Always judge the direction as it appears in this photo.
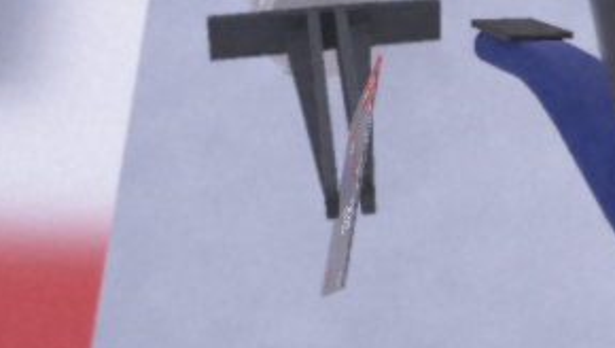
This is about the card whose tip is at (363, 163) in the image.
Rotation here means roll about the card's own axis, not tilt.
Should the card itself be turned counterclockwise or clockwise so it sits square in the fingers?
counterclockwise
